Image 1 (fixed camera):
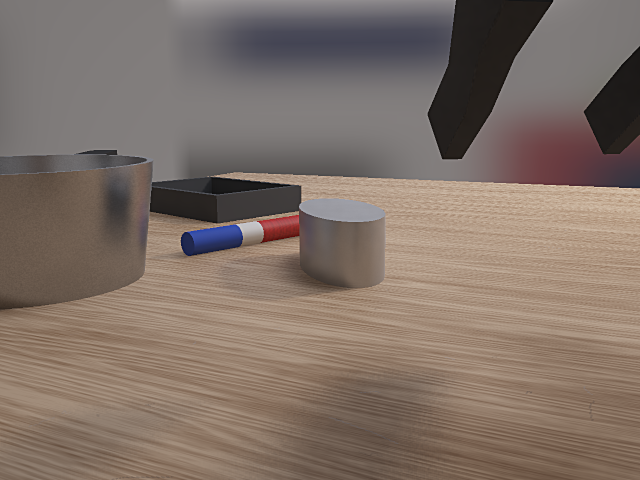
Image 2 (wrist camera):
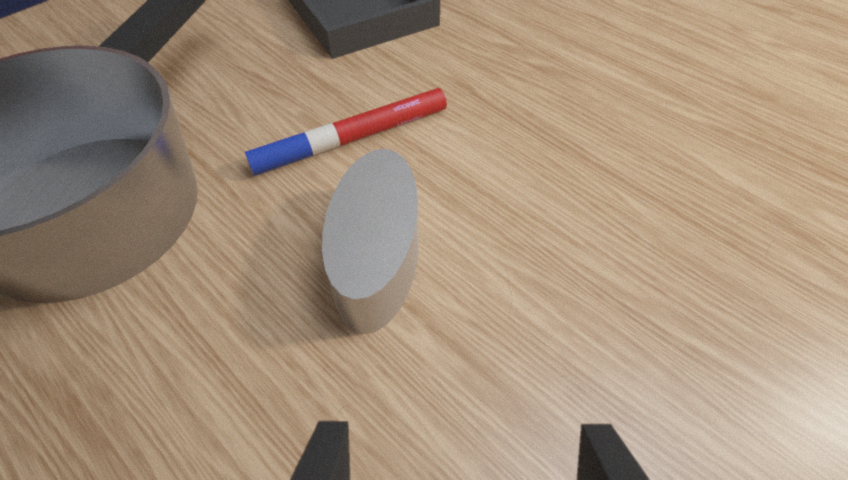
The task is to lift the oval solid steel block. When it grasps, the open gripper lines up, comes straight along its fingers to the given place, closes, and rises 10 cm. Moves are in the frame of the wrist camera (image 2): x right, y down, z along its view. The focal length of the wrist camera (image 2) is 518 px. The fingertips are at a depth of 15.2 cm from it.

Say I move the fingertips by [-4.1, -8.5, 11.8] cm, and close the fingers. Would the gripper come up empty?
No.
